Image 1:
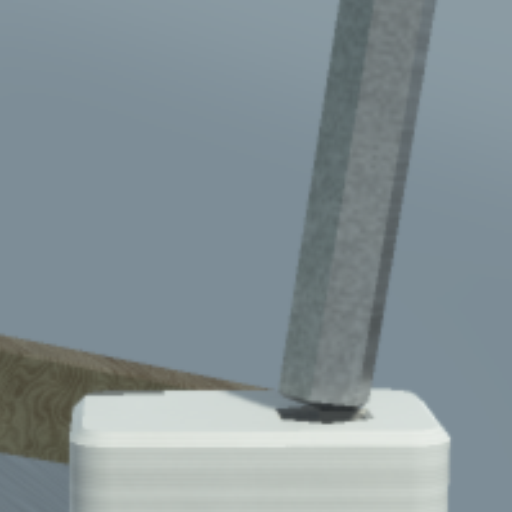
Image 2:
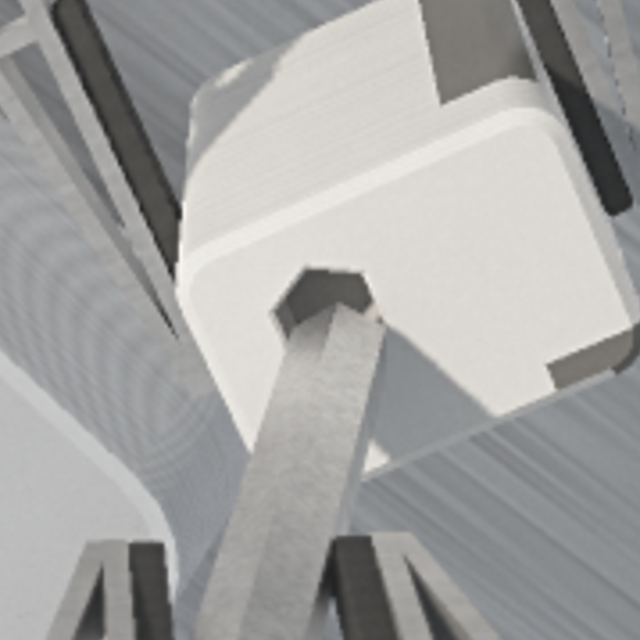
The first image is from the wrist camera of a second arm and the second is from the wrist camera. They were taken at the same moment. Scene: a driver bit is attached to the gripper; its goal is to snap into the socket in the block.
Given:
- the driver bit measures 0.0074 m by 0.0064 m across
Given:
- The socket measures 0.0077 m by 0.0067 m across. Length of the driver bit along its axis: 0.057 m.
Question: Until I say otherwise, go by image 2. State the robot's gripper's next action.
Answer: Tilt the driver bit's rear end 8° right and 3° closer to the camera, pivoting on its tip. Twist it 22° counterclockwise, as seen from its rear end. Shift the driver bit 0.6 mm left and 2.1 mm closer to the camera. Then guide it straight in.
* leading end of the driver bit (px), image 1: (322, 401)
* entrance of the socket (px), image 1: (323, 414)
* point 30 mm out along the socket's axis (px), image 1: (331, 15)
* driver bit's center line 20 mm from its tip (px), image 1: (364, 145)
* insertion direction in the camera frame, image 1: [0.00, 0.96, 0.27]
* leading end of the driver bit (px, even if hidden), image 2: (340, 350)
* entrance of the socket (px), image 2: (329, 318)
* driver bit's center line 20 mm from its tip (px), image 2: (307, 465)
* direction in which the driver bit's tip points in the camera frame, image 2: [0.19, -0.45, 0.87]
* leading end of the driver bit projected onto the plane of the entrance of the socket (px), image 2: (340, 347)
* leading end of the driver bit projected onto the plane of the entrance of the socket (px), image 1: (322, 409)
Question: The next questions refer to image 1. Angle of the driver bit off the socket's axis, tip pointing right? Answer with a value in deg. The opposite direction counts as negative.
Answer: -8
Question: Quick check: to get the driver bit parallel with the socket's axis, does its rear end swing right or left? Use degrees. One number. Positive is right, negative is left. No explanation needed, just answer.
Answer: -8
